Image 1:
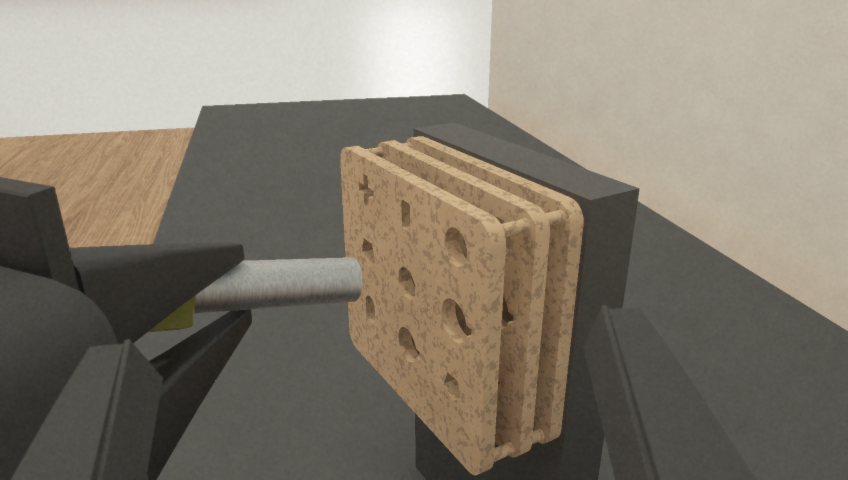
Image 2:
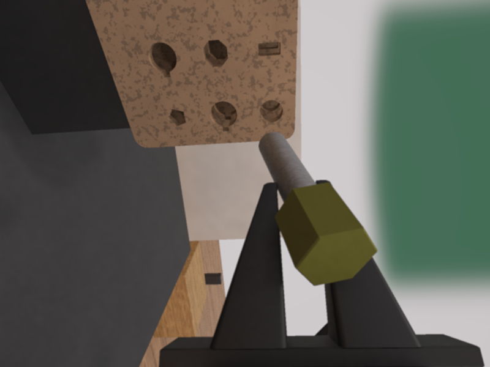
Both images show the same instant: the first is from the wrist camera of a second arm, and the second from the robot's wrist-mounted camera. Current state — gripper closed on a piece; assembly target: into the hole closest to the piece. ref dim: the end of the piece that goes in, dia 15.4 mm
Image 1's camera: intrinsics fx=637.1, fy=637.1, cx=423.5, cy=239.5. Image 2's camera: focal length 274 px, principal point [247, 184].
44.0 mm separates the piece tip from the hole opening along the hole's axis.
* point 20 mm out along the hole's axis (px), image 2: [272, 123]

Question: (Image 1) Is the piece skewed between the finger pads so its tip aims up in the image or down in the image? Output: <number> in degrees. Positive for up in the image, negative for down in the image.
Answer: -12
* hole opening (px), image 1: [455, 247]
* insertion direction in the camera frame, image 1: [0.86, -0.21, 0.47]
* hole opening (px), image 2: [271, 111]
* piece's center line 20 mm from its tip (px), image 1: [297, 282]
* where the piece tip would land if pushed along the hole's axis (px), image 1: [457, 252]
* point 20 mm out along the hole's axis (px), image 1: [409, 258]

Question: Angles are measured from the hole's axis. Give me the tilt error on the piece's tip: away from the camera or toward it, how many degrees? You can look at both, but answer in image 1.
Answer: Away from the camera, 6°

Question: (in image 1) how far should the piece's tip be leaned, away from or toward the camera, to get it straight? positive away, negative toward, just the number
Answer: -6°
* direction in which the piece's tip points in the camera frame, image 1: [0.84, -0.01, 0.55]
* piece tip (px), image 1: [352, 279]
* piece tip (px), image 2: [272, 144]
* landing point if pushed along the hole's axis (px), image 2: [269, 114]

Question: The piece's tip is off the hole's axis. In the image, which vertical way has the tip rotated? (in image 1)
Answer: Down
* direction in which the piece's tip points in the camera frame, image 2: [-0.18, -0.57, 0.80]
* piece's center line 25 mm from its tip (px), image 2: [285, 168]

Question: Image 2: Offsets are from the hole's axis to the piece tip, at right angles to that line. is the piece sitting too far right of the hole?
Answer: no

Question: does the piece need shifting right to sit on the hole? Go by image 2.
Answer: yes

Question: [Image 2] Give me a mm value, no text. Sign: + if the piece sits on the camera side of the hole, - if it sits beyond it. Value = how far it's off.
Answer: -2

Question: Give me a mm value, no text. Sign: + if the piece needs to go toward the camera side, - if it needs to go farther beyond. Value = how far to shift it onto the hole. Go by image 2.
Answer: 2
